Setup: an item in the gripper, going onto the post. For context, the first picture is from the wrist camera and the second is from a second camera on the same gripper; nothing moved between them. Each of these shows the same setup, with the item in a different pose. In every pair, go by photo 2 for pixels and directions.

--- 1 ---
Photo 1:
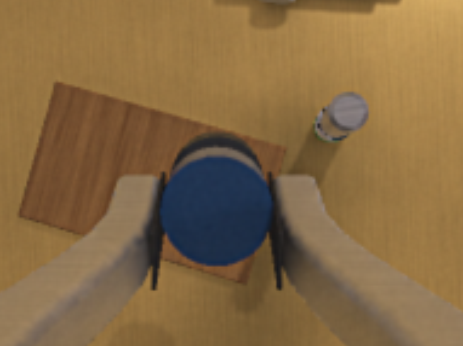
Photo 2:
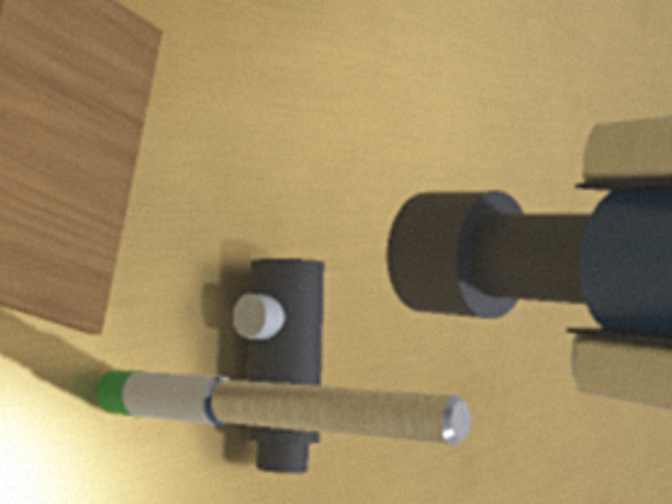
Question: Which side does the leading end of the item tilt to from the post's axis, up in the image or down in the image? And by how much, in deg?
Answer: Up, 5°

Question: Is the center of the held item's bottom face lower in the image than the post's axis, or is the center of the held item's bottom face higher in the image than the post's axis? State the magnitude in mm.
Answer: Higher, 27 mm

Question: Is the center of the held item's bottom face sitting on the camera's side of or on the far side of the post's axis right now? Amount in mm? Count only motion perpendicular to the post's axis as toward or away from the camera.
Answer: Camera's side, 15 mm
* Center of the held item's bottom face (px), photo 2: (424, 252)

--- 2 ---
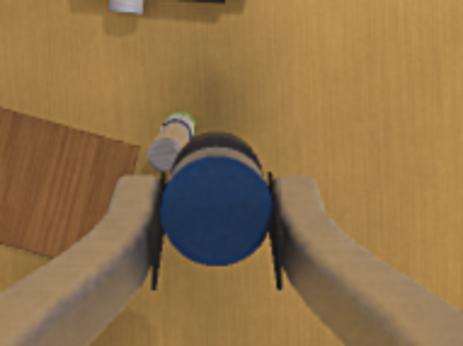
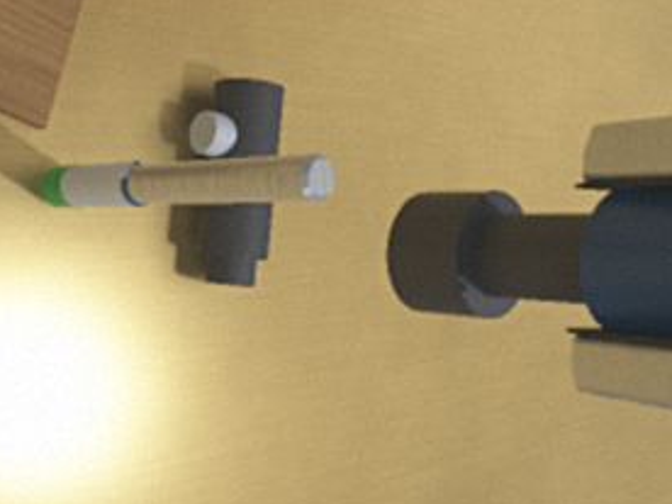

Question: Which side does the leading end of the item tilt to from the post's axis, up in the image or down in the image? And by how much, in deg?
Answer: 0°

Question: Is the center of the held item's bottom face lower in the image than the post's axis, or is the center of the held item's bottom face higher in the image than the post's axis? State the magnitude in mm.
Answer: Lower, 12 mm

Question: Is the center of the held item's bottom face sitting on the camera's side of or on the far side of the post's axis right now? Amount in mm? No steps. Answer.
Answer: Camera's side, 2 mm
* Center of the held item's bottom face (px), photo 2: (424, 252)
